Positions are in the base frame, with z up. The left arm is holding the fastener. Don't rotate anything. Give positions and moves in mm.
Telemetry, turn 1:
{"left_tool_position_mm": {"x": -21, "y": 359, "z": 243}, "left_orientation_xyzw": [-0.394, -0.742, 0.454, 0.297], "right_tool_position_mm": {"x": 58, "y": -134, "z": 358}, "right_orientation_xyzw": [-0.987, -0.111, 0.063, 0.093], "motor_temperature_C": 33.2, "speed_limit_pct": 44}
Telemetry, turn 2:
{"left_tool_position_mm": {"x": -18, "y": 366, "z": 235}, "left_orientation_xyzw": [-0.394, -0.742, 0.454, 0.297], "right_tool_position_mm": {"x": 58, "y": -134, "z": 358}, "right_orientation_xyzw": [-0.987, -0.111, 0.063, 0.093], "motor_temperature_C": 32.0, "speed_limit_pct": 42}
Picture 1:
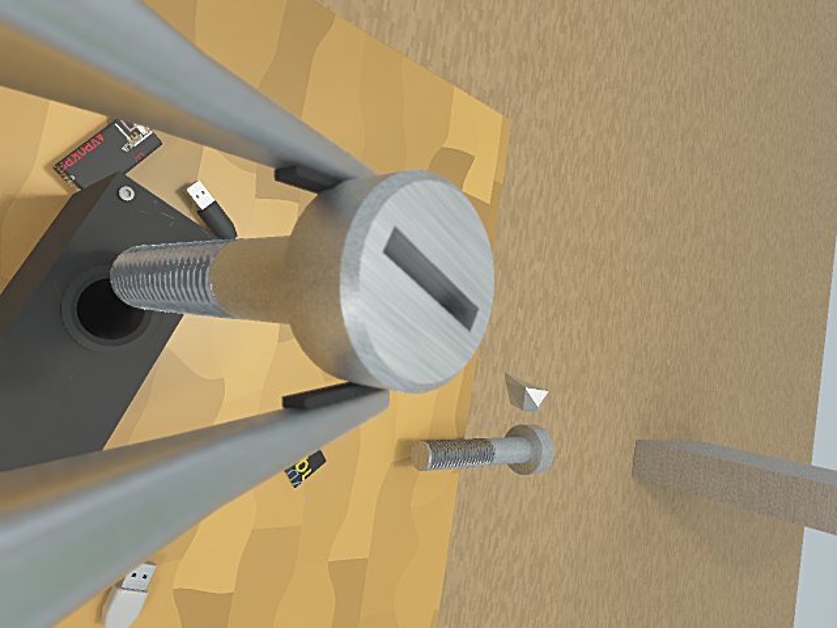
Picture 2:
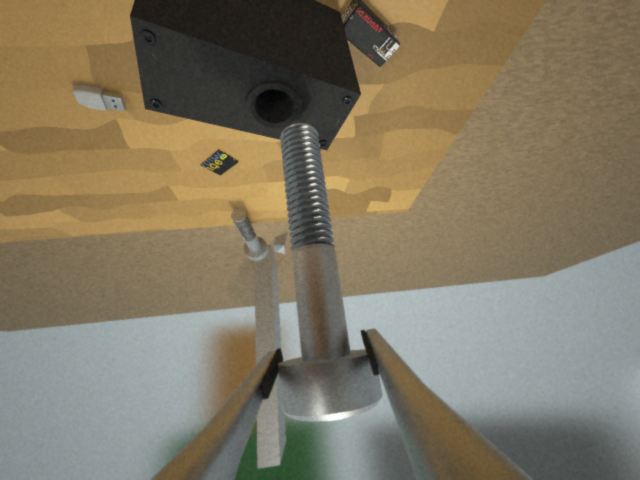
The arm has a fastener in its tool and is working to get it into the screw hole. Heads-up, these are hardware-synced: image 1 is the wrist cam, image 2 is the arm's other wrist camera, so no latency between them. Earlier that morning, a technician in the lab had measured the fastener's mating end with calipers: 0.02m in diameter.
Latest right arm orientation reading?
[-0.987, -0.111, 0.063, 0.093]
